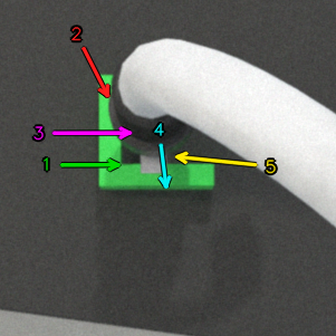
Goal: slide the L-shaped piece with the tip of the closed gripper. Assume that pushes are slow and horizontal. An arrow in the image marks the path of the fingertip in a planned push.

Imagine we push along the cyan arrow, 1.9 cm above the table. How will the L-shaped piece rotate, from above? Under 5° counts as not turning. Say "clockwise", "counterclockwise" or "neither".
clockwise
